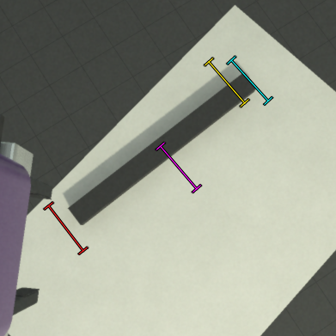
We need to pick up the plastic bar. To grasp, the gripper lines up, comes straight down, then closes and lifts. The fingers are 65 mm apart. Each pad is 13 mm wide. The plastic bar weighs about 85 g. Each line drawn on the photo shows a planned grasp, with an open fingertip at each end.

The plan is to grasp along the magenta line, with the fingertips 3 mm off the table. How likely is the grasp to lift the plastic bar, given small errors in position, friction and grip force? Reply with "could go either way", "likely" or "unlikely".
unlikely
